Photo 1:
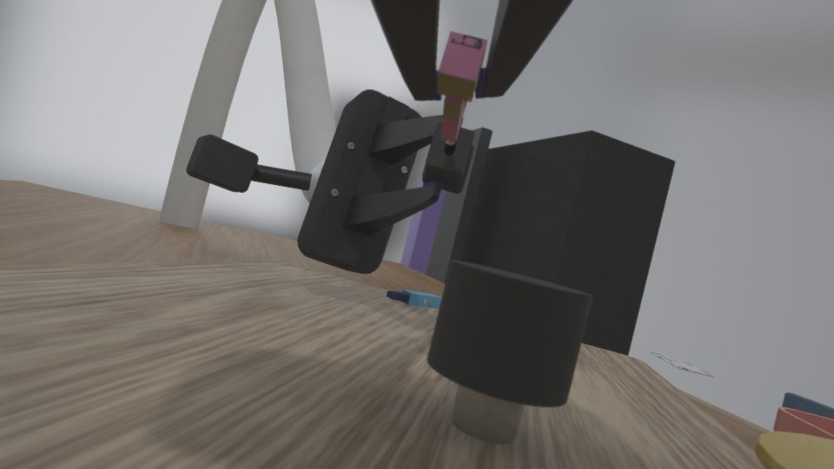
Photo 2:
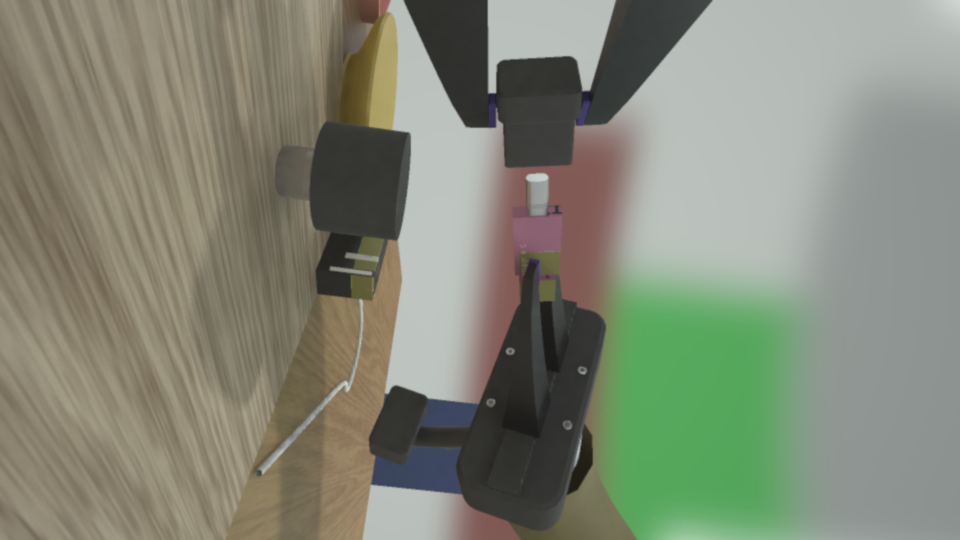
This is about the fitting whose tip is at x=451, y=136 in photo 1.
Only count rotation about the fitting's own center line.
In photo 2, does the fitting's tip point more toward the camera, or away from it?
toward
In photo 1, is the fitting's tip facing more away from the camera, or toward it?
away
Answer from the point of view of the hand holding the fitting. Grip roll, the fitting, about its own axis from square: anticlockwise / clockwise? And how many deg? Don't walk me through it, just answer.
19° clockwise
